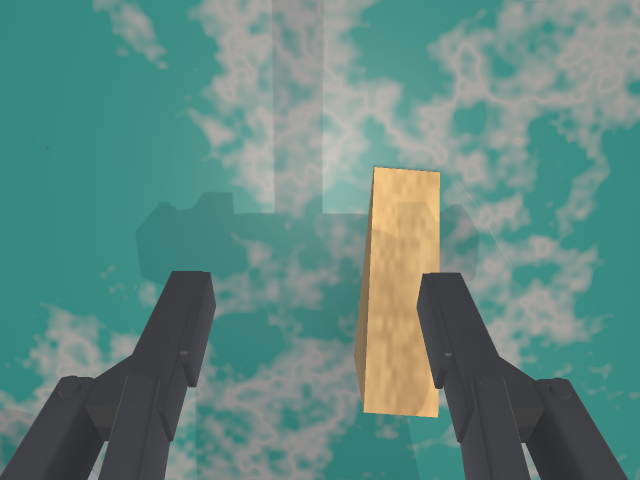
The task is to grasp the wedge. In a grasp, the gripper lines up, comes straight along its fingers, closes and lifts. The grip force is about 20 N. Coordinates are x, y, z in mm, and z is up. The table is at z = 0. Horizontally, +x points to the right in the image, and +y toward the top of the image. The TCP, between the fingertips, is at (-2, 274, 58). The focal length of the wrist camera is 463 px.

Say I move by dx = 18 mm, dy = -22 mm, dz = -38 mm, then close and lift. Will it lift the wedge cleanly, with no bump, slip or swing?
Yes.
